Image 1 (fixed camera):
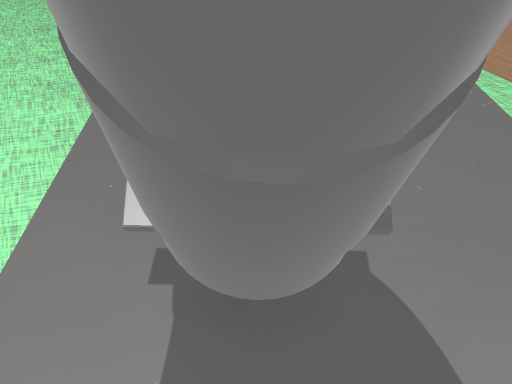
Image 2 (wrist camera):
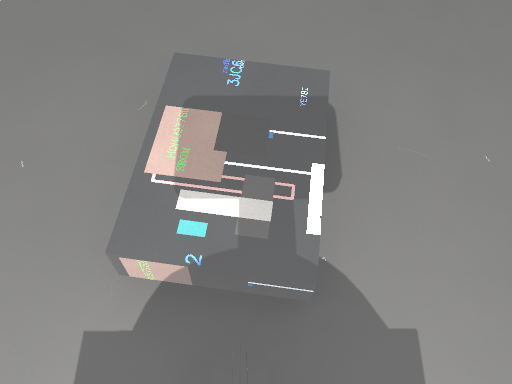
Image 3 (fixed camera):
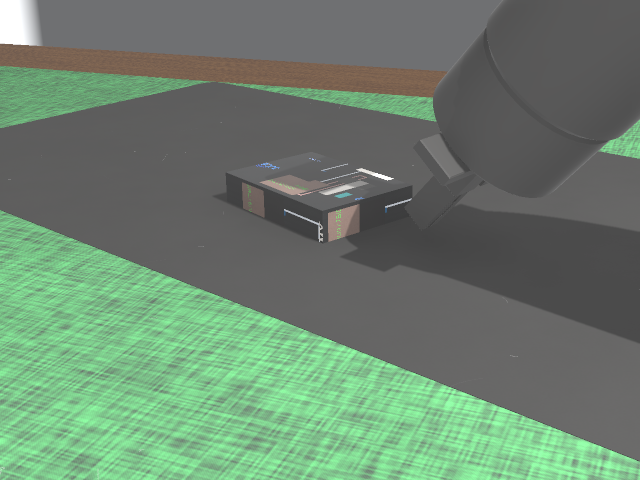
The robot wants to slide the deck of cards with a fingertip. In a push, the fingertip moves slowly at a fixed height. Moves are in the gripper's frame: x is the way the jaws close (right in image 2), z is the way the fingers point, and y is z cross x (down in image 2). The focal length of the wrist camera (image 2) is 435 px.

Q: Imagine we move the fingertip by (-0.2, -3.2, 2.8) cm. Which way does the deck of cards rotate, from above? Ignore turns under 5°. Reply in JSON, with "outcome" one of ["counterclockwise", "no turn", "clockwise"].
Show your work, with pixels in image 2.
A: The push goes from (239, 366) to (234, 217).
In image 2, it goes mostly up.
The center of mass is at (234, 163).
The push's line passes through the center of mass.
Pushing up, through the center of mass, slides it with almost no turn.
Answer: {"outcome": "no turn"}

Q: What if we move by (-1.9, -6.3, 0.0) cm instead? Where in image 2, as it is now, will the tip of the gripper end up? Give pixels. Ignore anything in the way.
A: (158, 114)

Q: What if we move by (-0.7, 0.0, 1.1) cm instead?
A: (213, 344)
